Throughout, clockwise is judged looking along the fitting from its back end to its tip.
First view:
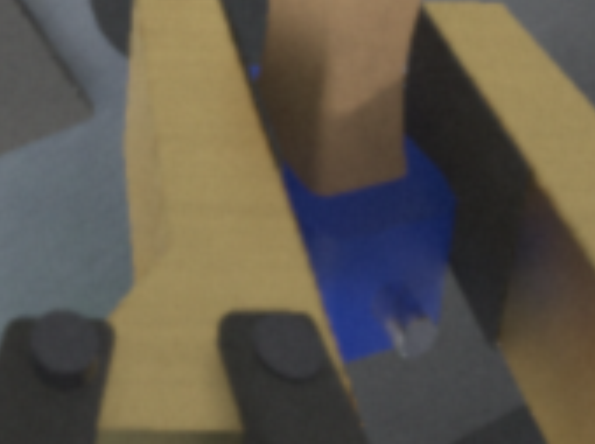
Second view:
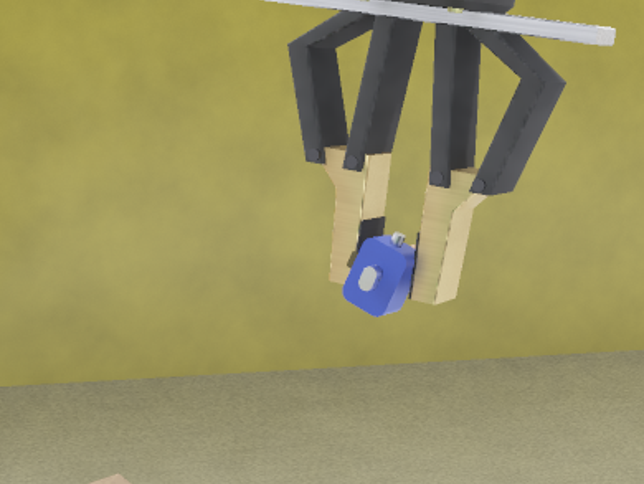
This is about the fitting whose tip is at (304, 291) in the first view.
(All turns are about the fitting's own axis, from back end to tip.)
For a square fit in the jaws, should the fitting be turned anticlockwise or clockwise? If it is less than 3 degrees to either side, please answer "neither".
Clockwise

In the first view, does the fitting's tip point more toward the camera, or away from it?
Away

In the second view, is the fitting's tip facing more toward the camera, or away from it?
Toward
